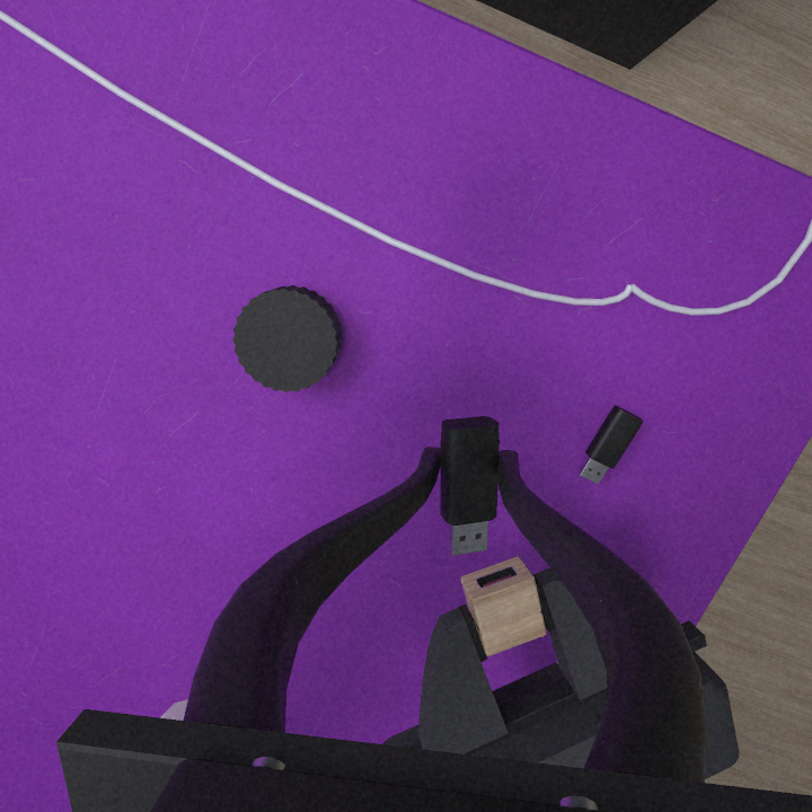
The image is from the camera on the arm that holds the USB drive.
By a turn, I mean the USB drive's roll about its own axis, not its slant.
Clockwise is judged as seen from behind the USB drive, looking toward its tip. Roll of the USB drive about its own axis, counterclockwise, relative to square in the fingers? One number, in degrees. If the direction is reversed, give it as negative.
24
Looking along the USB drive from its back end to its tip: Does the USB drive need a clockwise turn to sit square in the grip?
Yes
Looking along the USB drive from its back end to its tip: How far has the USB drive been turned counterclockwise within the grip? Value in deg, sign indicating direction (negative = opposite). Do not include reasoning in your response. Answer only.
24
